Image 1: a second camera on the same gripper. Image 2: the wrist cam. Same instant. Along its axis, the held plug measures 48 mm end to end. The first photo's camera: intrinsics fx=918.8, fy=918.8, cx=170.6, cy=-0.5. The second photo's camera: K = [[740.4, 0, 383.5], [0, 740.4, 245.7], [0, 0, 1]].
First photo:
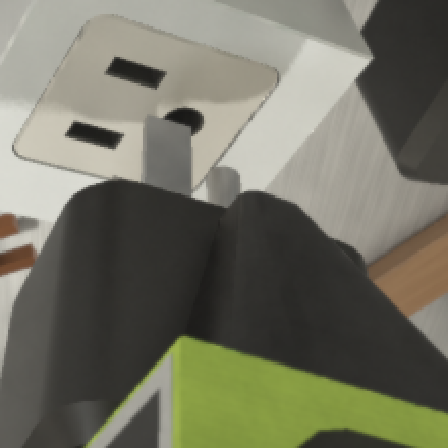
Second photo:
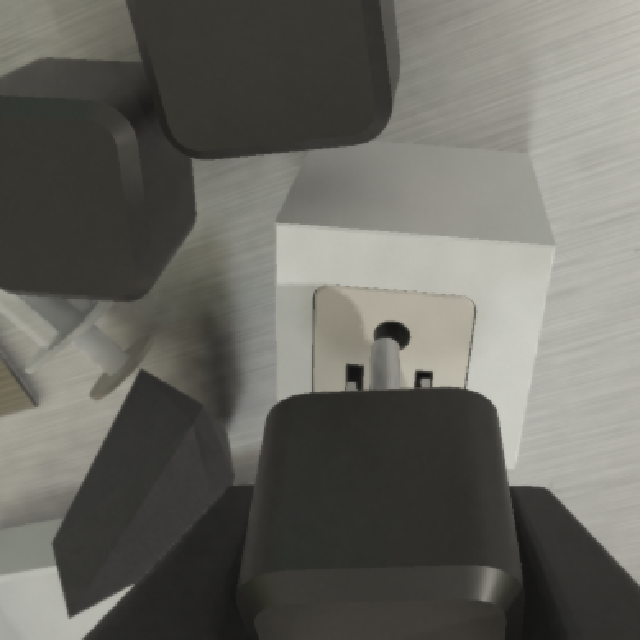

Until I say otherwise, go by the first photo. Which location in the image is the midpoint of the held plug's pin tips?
[184, 163]
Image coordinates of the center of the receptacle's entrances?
[146, 114]
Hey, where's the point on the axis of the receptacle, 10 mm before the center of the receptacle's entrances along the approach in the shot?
[157, 165]
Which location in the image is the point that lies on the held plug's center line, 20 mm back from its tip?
[185, 287]
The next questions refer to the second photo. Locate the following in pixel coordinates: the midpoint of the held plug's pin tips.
[387, 371]
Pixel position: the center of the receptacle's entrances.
[390, 362]
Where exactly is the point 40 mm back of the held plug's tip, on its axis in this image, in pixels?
[386, 603]
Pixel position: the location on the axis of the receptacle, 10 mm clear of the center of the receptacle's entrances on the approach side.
[386, 398]
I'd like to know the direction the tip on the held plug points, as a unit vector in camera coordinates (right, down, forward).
[0.01, -0.60, 0.80]
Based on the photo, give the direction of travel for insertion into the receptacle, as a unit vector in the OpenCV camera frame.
[0.07, -0.46, 0.89]
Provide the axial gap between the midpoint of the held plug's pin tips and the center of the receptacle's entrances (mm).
8.4 mm
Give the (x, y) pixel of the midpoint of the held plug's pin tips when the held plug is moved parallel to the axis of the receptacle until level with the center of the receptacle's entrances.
[390, 342]
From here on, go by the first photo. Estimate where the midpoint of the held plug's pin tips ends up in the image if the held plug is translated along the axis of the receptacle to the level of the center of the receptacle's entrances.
[173, 120]
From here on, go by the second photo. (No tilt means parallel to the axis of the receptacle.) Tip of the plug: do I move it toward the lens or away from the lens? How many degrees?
Away from the lens, 9°
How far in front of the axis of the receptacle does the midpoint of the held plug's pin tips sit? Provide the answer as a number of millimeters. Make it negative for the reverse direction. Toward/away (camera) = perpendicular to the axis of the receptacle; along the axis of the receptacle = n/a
4.4
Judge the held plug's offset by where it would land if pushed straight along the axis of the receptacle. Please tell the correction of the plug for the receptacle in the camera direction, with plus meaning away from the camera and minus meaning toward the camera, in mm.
+4.4 mm
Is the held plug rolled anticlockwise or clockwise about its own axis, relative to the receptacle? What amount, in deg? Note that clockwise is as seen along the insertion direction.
anticlockwise, 7°
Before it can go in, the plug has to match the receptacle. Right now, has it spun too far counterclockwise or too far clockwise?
counterclockwise
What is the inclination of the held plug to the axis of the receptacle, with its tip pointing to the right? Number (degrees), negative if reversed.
-5
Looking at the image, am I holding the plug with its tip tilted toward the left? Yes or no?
Yes
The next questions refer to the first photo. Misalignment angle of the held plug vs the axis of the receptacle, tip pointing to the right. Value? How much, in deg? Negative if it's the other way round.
10
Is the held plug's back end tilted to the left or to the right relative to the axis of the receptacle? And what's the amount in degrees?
left, 10°
